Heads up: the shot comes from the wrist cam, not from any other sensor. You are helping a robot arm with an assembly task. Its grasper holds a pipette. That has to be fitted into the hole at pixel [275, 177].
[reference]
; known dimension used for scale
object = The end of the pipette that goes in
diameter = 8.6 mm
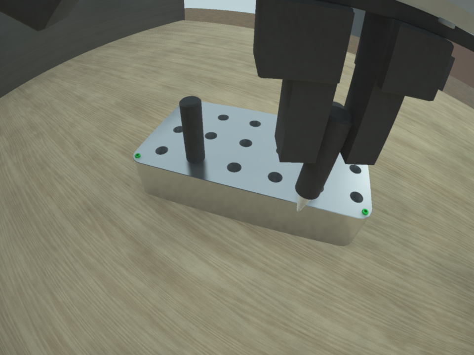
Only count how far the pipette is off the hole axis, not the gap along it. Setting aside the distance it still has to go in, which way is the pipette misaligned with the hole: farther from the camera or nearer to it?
Nearer
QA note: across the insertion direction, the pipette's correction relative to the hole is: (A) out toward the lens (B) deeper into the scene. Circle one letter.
B
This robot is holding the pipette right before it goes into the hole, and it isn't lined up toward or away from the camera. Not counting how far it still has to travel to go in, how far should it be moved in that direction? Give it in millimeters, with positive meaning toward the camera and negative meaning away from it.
-27.5 mm
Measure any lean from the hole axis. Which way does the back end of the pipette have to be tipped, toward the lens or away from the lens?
Toward the lens
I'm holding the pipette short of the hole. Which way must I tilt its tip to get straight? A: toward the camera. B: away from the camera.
B
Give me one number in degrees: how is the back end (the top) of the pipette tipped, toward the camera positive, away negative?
-2°
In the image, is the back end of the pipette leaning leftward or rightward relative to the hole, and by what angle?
Rightward, 4°
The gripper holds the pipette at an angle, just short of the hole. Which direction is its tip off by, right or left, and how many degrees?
Left, 4 degrees
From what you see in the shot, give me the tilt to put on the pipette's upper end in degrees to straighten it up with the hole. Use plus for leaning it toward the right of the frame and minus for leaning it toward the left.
-4°
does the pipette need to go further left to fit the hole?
yes
